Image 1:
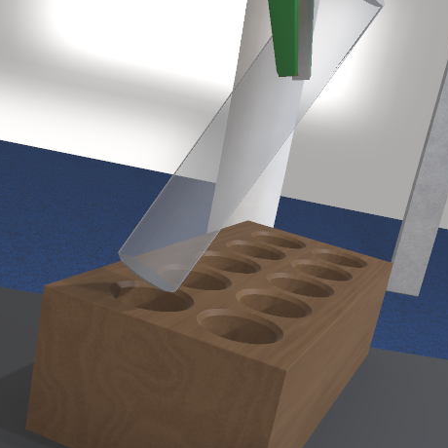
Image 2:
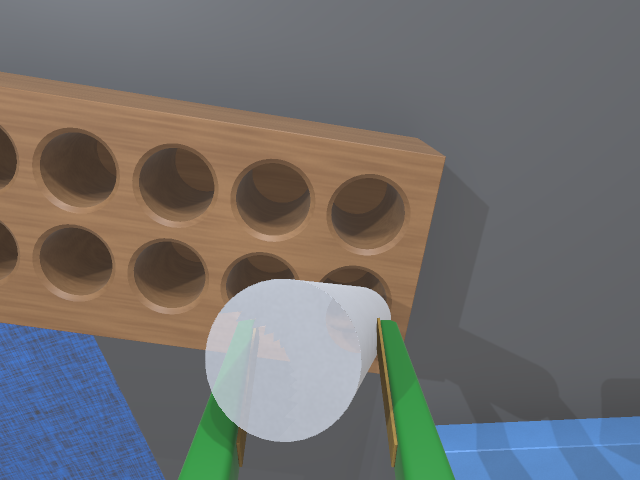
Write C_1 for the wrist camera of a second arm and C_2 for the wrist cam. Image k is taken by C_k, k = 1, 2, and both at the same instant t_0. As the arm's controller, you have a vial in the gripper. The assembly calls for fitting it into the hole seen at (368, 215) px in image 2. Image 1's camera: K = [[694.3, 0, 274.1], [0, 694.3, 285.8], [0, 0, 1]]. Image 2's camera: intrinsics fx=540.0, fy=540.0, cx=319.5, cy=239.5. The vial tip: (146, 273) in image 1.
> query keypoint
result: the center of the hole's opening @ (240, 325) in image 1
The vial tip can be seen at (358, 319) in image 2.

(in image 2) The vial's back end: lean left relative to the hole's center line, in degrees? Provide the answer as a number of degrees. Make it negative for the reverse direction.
4

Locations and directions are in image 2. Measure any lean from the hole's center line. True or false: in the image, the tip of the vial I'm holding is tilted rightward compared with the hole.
True

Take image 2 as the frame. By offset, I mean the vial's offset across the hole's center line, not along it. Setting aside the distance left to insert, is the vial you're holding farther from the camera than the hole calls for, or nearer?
Farther

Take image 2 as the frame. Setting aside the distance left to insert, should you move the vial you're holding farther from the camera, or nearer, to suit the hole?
Nearer

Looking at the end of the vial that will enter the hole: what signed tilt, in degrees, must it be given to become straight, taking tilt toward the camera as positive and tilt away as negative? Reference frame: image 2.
25°

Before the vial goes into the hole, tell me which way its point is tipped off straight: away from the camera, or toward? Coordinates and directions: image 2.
Away
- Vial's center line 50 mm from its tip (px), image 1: (221, 169)
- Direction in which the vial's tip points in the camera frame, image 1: [-0.60, 0.79, 0.14]
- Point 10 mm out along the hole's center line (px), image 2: (370, 222)
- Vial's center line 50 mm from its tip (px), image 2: (343, 327)
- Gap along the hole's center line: 0.0090 m
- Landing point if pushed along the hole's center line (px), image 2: (356, 310)
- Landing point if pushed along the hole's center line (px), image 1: (142, 294)

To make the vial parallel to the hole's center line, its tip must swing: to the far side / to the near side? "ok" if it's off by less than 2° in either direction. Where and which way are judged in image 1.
Far side

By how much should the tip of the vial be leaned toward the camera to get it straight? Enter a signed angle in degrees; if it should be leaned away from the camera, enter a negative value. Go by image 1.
-5°

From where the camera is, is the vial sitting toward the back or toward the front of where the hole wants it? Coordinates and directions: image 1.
back

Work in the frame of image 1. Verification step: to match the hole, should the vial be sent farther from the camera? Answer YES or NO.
NO
